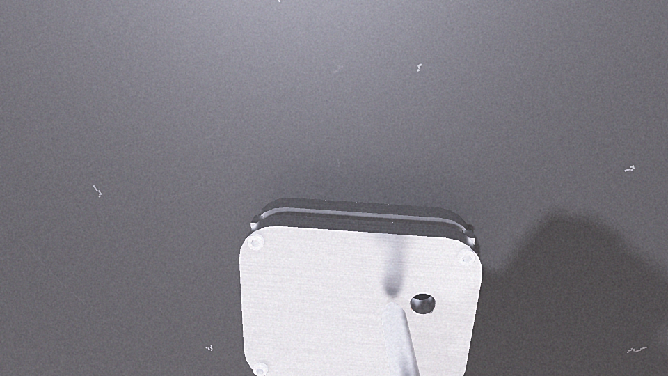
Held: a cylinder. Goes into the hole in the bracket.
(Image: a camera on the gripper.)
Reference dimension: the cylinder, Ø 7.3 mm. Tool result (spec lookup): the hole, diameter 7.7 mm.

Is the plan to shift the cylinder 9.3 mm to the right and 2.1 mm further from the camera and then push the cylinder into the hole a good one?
Not yet. Swing the cylinder's tail end 5° to the left and 3° further from the camera, pivoting on its leading end. Then make that move, and guide it straight in.
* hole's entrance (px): [422, 304]
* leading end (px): [392, 308]
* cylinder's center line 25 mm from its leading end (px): [402, 364]
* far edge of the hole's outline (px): [423, 314]
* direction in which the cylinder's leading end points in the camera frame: [0.00, -0.35, 0.94]
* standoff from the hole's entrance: 4.2 mm
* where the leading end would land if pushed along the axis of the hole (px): [392, 300]
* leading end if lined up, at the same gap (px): [423, 312]
